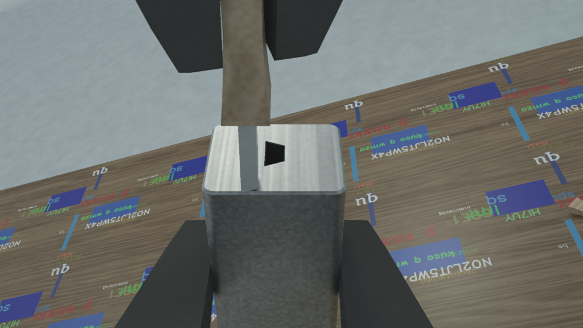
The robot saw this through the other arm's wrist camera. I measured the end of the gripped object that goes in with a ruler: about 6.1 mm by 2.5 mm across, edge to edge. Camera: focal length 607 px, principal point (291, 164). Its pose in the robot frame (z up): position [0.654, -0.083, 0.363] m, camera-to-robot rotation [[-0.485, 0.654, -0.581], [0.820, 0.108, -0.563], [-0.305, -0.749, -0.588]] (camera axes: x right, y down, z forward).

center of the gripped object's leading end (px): (250, 181)

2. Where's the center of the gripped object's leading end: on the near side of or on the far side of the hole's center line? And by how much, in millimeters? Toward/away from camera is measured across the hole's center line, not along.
near side, 8 mm

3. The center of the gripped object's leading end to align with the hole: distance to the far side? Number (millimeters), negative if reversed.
8
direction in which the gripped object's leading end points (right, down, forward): [-0.01, 0.80, 0.60]

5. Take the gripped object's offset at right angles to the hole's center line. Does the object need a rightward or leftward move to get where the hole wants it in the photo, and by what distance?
Rightward, 4 mm

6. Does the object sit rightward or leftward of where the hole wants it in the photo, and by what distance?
Leftward, 4 mm
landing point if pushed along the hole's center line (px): (250, 182)
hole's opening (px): (274, 153)

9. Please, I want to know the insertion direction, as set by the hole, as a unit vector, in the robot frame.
[0.17, -0.25, -0.95]

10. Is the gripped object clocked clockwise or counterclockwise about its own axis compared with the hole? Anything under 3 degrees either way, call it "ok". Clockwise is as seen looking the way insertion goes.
ok

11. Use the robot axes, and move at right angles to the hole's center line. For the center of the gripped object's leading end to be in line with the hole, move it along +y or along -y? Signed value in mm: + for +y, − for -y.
-1
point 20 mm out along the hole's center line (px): (272, 44)

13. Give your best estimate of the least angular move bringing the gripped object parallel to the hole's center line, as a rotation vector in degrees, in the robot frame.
[1, 0, 0]
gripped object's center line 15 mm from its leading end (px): (247, 99)
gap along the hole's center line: 0 mm

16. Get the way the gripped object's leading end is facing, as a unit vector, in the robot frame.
[0.18, -0.26, -0.95]
